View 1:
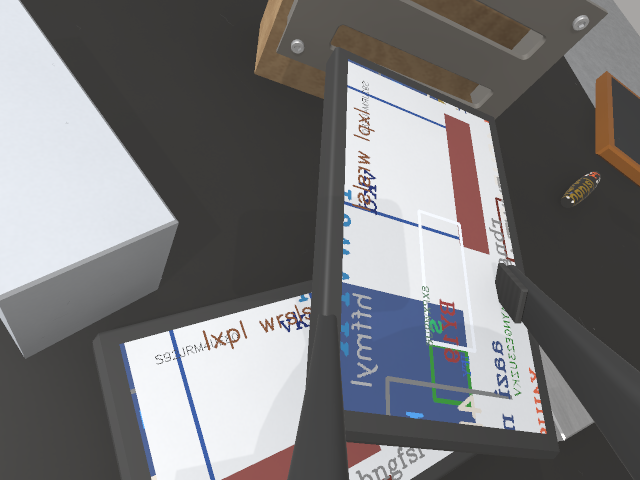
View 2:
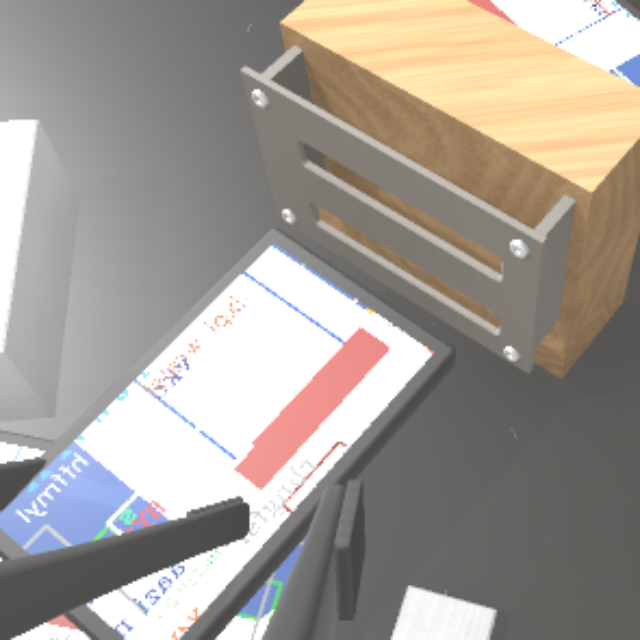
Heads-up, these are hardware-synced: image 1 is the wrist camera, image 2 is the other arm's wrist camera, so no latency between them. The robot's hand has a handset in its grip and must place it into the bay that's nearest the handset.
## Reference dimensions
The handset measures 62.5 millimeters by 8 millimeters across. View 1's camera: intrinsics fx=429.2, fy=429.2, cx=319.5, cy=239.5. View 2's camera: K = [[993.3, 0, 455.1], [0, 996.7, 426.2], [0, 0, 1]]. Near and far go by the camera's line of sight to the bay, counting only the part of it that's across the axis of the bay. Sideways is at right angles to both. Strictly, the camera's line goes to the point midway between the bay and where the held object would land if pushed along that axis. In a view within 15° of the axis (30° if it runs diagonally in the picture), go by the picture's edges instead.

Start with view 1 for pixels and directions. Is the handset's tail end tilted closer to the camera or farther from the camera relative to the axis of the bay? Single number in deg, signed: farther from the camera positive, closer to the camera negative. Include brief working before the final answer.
Tip at [414, 90]
50 mm back along its center line: [424, 218]
If it were straight, that would be at [435, 214]
The difference has a component of 2.1 px farther from the camera
At about 1.98 px/mm, that's 2.1 / 1.98 = 1.1 mm
Its tail end leans asin(1.1 / 50) = 1° that way, so its tip points closer to the camera
Answer: 1

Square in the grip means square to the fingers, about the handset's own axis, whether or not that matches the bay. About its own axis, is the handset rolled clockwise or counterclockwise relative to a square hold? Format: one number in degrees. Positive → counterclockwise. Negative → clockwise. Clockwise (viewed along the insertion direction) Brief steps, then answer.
Across its tip, its midline runs from [334, 54] to [484, 121]
Square in the fingers, that would run from [324, 87] to [505, 93]
So it's rolled about 25° clockwise
Answer: -25

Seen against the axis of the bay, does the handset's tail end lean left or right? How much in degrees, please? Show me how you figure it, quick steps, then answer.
Tip at [414, 90]
50 mm back along its center line: [424, 218]
If it were straight, that would be at [435, 214]
The difference has a component of 11.2 px left
At about 3.77 px/mm, that's 11.2 / 3.77 = 3.0 mm
Its tail end leans asin(3.0 / 50) = 3° that way, so its tip points right
Answer: Left, 3°

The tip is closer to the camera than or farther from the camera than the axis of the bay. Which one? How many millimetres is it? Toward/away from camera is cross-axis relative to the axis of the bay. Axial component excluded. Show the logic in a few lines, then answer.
View 1: tip at [414, 90], bay at [415, 70]
View 2: tip at [365, 291], bay at [401, 267]
Let g be the gap along the axis, d the offset away from view 1's camera, and s the offset to the right in view 1
s ≈ -1.4 mm
In view 1 it looks 5.9 mm out along the axis: 0.63 g + 0.78 d + 0.01 s = 5.9
In view 2 it looks 11.1 mm out along the axis: 0.9 g + 0.15 d - 0.41 s = 11.1
Solving: g = 12.1 mm, d = -2.2 mm
Answer: Closer, 2.2 mm

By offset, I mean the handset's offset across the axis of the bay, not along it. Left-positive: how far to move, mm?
-1.4 mm

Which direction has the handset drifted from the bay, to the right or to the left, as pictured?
It has drifted to the left.
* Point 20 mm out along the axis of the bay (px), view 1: [422, 110]
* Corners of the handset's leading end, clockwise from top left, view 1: [338, 47], [489, 116], [478, 125], [330, 61]
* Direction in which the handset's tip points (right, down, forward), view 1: [0.05, -0.88, 0.48]
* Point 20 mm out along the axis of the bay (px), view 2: [354, 318]
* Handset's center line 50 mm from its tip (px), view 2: [234, 429]
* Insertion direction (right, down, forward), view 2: [0.60, -0.71, 0.37]
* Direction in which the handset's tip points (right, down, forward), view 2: [0.62, -0.72, 0.31]
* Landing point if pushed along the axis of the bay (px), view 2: [394, 261]
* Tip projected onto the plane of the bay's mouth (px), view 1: [410, 66]

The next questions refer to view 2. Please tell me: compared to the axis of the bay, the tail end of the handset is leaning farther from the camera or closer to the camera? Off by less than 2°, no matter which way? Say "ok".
Farther

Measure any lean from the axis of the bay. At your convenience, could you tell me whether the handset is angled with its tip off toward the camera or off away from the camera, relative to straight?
Toward
